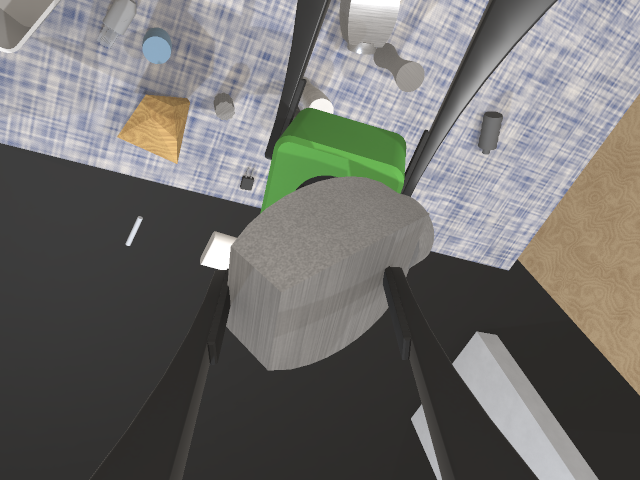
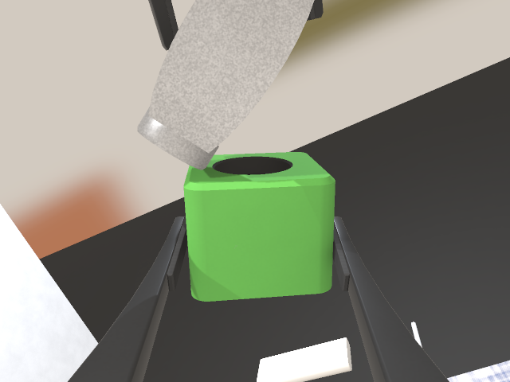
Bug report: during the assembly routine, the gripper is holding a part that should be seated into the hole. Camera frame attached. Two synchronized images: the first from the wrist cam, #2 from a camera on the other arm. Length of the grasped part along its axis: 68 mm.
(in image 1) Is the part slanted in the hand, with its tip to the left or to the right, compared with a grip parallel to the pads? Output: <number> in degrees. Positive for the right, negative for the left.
47
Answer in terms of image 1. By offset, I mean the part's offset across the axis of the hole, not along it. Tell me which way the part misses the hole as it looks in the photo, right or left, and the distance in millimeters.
Right, 28.0 millimeters
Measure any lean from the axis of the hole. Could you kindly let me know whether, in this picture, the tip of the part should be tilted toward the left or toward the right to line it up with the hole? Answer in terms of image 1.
The tip should be tilted toward the left.
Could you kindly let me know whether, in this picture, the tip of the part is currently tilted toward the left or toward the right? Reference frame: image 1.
The tip is tilted toward the right.
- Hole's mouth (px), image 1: (328, 211)
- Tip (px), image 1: (404, 227)
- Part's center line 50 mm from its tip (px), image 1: (299, 283)
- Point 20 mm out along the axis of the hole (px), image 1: (318, 237)
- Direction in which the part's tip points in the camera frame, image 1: [0.70, -0.32, 0.63]
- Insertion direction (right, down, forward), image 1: [0.16, -0.47, 0.87]
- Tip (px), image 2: (170, 150)
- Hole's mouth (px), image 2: (252, 164)
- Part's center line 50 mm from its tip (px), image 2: (251, 19)
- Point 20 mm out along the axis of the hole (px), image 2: (251, 107)
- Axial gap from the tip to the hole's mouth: 7.5 mm
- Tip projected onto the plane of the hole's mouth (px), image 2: (172, 172)
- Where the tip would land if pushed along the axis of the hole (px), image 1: (405, 217)
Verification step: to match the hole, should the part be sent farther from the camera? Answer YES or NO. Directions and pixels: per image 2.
YES
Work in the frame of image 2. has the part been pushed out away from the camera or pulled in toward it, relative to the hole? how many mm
pulled in toward the camera, 6.1 mm
